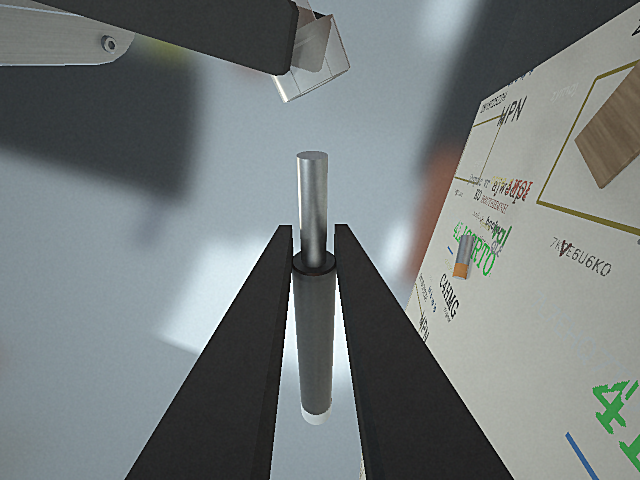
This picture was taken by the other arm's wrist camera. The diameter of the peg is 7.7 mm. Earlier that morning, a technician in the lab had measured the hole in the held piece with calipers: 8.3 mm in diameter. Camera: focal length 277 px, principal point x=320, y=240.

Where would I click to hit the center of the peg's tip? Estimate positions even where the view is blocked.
x=312, y=155
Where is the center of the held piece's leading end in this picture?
x=316, y=86
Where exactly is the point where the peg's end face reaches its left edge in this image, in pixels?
x=296, y=155
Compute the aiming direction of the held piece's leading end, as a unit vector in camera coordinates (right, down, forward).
[0.42, 0.77, 0.48]
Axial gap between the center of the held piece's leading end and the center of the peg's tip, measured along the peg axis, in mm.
14 mm
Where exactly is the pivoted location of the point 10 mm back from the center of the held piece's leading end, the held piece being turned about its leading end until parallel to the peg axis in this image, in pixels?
x=316, y=32
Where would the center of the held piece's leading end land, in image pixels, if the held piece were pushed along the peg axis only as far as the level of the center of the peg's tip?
x=317, y=148
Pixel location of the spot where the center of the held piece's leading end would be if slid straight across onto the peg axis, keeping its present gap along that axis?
x=311, y=88
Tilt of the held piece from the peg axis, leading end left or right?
Right
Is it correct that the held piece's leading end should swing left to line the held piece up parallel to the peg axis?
Yes
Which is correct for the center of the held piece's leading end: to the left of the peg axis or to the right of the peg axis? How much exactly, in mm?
Right, 1 mm
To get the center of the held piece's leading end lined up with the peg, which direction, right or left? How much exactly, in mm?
Left, 1 mm
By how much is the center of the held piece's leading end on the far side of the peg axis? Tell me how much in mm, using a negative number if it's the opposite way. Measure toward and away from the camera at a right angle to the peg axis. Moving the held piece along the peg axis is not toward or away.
6
